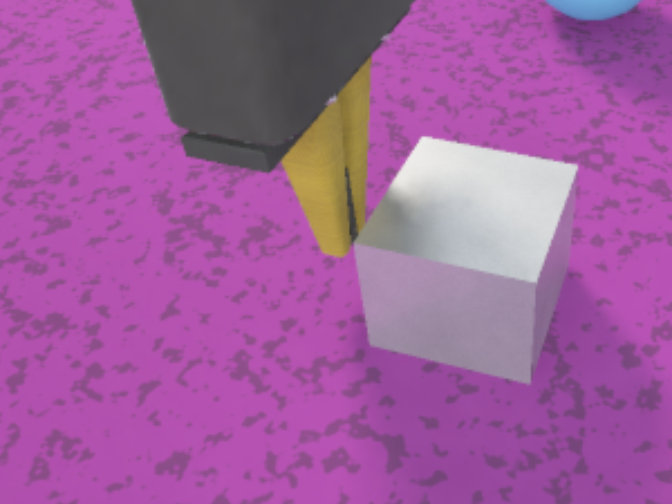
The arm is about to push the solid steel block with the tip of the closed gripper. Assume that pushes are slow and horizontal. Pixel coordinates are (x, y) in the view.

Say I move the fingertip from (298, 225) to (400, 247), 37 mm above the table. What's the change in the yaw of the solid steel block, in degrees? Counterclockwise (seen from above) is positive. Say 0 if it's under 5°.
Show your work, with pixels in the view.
In the view, it goes mostly right.
The center of mass is at (474, 255). Projected to the push's height, it's at (473, 218).
The push's line passes below the center of mass.
Pushing right, below the center of mass, turns it counterclockwise.
Answer: 11
